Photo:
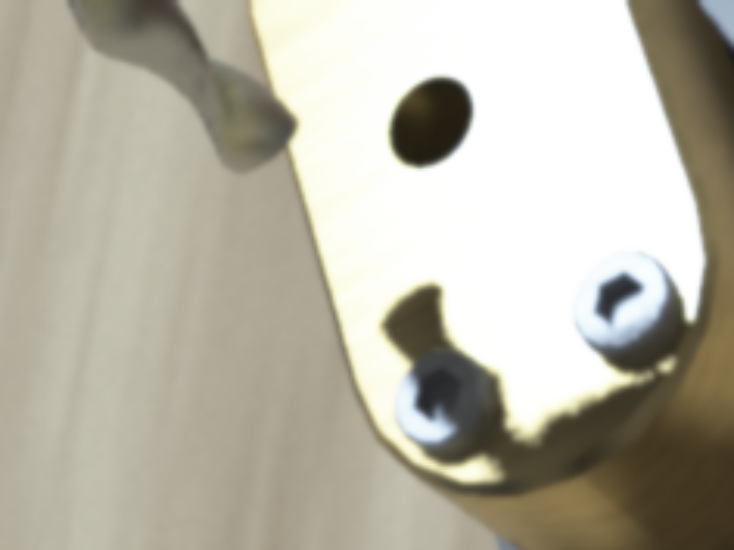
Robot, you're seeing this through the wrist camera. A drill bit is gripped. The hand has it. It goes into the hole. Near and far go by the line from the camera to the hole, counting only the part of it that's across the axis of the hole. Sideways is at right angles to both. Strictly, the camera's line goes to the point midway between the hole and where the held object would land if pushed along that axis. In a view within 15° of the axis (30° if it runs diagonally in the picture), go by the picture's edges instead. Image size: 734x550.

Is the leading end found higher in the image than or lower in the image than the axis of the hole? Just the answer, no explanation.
lower
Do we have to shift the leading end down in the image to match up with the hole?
no
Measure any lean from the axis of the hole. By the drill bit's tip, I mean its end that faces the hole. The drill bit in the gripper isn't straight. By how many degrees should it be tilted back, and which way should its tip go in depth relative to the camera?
2°, tip away from the camera
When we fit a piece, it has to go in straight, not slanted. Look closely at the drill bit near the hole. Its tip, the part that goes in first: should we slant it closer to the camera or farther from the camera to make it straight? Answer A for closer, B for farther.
B
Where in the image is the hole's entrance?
(430, 122)
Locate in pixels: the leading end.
(266, 145)
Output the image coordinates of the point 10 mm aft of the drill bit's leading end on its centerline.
(123, 11)
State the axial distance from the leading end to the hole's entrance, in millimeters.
7.8
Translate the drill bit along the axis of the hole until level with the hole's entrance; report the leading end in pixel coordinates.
(358, 227)
